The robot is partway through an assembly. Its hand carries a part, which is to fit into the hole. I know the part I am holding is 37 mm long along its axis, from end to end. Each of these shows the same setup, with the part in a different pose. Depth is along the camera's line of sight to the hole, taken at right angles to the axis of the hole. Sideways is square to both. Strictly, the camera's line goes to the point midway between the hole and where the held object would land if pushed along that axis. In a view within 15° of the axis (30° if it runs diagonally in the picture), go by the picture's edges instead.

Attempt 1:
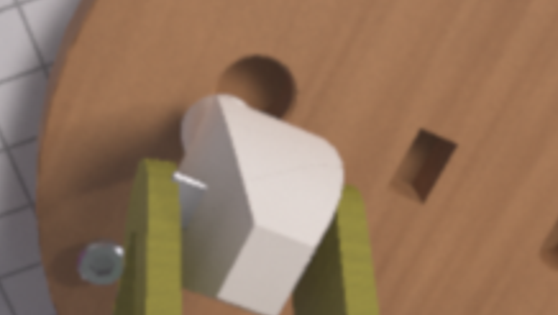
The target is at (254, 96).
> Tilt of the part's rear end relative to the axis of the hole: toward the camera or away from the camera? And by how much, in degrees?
0.0°
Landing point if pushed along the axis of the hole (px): (214, 118)

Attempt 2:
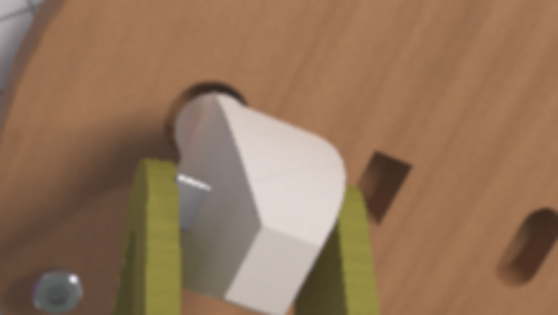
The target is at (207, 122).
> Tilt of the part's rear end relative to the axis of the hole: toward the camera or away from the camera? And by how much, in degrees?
0.2° toward
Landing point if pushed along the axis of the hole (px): (209, 123)

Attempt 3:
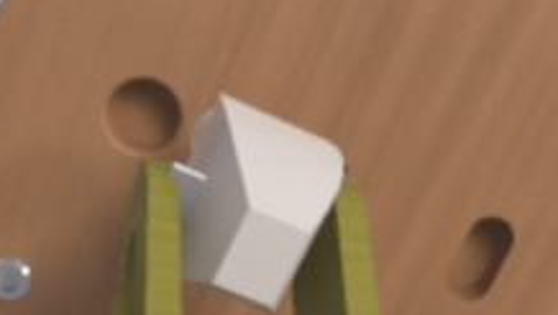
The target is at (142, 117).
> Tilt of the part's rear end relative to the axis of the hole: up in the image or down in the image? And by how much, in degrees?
3.9° down
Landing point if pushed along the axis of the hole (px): (230, 120)

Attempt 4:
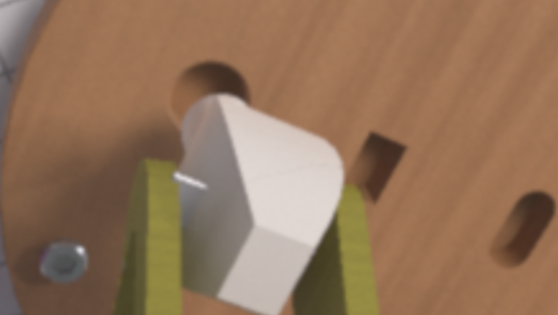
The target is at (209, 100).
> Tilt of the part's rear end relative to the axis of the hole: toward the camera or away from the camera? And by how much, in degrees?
0.0°
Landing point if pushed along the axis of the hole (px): (208, 100)

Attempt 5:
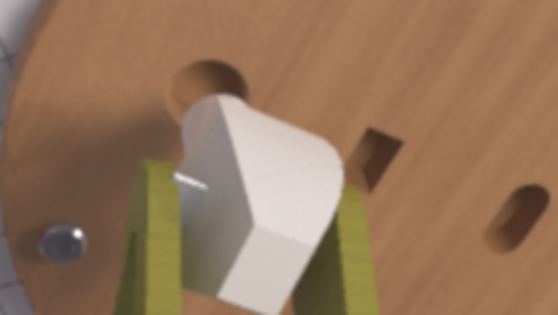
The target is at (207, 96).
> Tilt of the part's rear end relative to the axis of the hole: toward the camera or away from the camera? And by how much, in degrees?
8.0° toward
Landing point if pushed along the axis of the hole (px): (210, 86)

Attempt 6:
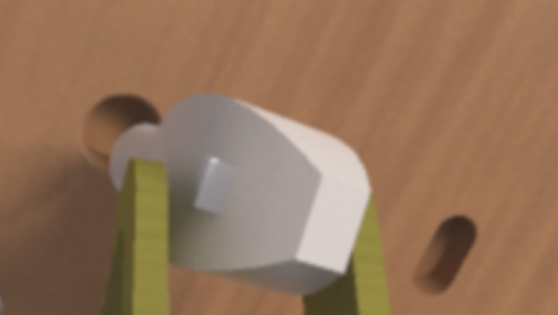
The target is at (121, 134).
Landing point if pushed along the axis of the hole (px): (132, 141)

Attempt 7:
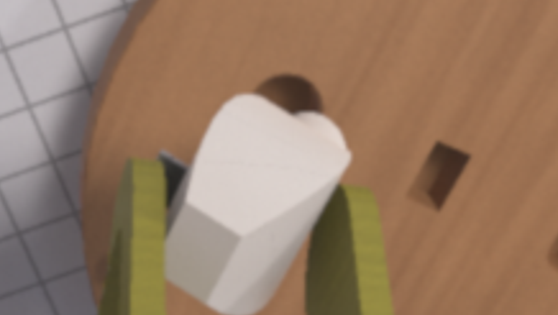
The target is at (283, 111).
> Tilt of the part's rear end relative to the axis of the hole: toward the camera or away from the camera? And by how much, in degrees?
17.8° toward
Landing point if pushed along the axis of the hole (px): (287, 101)

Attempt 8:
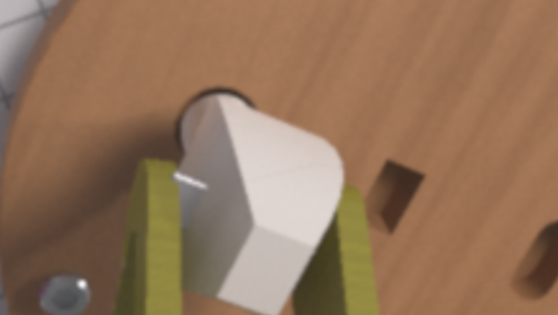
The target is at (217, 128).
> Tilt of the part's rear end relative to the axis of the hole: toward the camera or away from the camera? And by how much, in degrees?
0.0°
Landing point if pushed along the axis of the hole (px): (217, 128)
